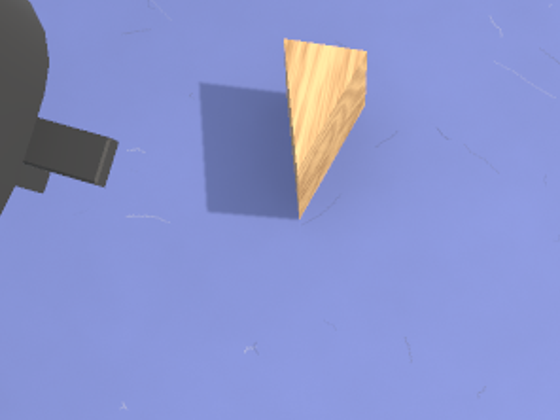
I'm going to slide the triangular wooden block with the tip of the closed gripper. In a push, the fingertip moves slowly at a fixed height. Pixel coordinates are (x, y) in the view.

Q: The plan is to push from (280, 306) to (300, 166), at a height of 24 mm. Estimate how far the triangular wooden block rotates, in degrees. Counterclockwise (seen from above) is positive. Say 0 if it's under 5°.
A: 0
